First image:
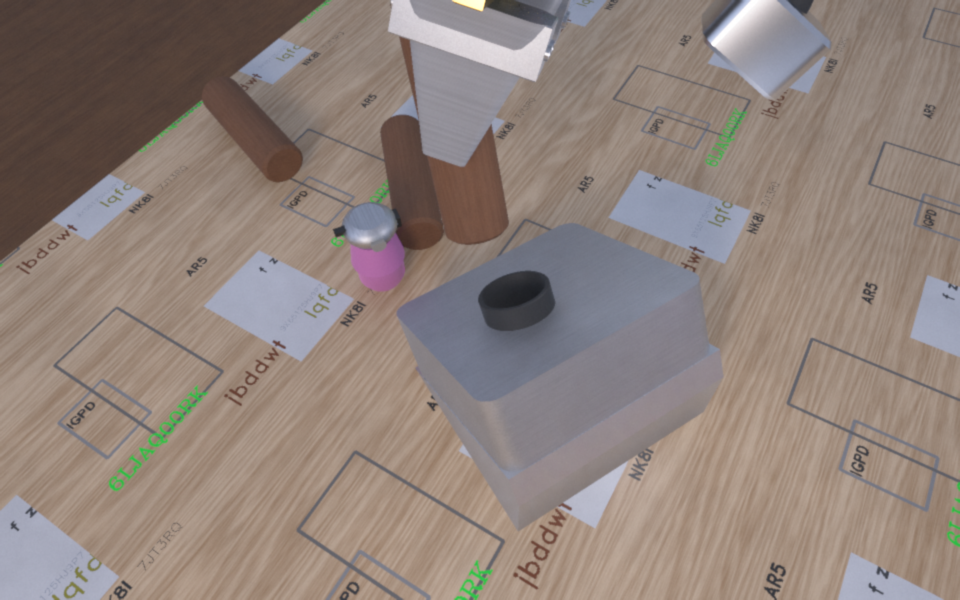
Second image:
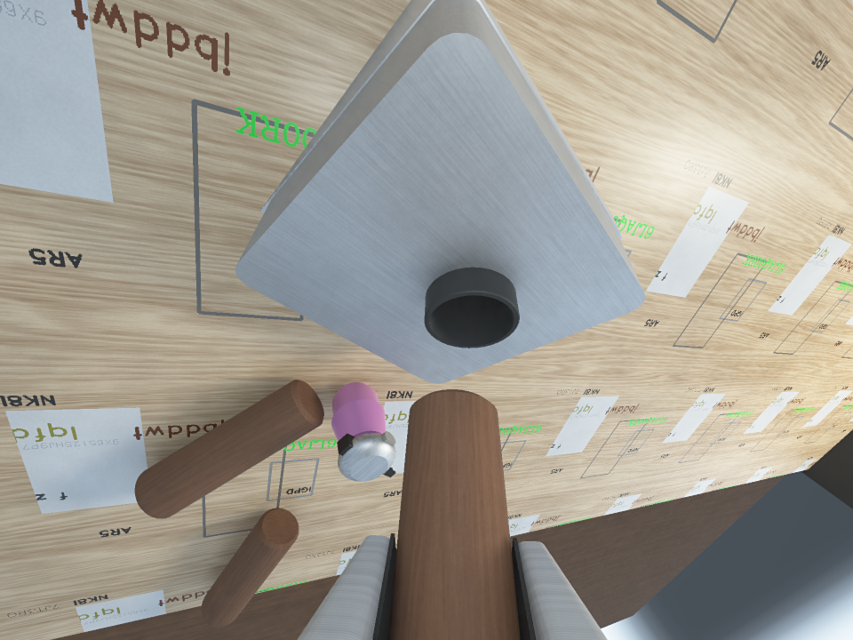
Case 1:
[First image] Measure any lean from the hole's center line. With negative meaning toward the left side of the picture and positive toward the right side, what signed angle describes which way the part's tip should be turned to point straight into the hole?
+6°

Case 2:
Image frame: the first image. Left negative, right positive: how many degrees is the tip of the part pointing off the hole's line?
-6°

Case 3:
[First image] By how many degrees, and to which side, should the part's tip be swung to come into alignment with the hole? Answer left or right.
6 degrees, right

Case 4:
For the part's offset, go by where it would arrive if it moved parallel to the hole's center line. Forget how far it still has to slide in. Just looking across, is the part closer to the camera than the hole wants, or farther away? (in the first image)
farther away

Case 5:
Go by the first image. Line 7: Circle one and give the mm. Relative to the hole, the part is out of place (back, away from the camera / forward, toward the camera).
Back, away from the camera, 9 mm

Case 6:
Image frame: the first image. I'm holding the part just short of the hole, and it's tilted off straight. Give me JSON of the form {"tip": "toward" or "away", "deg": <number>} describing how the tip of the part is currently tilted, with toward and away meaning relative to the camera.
{"tip": "away", "deg": 2}

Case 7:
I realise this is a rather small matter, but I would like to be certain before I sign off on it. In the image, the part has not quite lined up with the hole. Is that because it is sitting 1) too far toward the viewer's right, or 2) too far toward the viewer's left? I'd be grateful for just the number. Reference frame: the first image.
2

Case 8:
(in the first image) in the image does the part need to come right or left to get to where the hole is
right
